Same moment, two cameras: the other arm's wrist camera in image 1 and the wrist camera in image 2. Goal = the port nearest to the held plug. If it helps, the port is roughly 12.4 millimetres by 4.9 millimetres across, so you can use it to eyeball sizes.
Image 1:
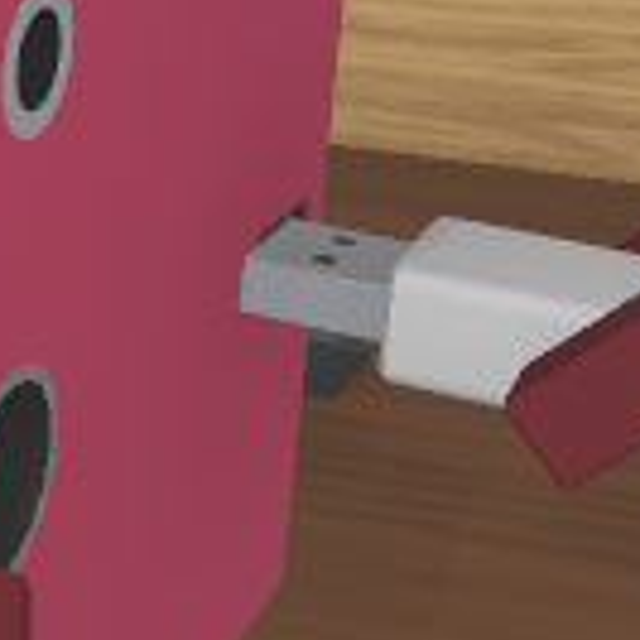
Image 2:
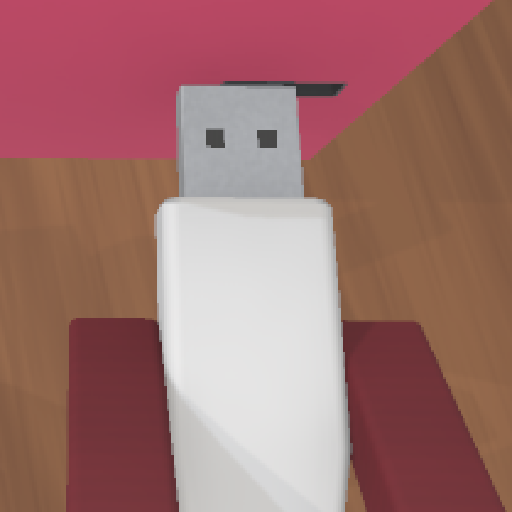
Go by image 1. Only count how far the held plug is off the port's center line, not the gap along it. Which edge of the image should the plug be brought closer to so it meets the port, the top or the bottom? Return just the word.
top

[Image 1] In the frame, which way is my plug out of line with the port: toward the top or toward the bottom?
bottom

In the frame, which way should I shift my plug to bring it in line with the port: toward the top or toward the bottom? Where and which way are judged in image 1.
top

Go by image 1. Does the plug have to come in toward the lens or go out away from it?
out

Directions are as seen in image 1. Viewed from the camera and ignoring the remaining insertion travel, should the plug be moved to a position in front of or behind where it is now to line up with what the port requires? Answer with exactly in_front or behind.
behind
